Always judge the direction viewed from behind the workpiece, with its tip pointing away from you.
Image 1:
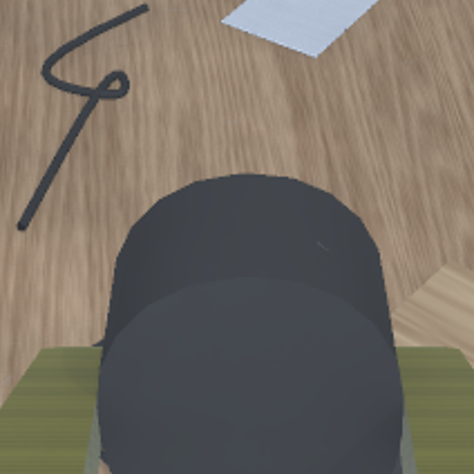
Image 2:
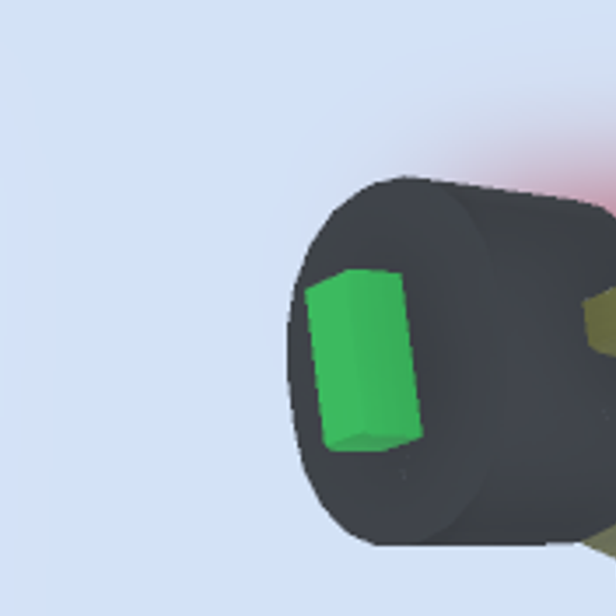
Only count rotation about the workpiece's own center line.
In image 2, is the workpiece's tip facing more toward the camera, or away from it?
Toward
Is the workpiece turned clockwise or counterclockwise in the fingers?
Counterclockwise
